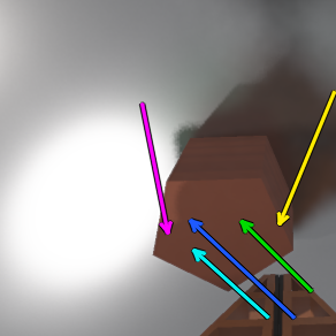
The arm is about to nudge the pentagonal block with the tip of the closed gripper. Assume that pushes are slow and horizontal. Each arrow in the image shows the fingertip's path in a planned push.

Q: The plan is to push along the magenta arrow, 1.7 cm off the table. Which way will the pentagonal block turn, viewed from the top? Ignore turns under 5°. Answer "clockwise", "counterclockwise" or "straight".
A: counterclockwise

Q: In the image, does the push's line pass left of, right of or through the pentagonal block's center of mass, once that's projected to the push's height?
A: Left of it

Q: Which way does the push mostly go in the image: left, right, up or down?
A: down

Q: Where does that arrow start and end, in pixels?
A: From [142, 104] to [167, 232]
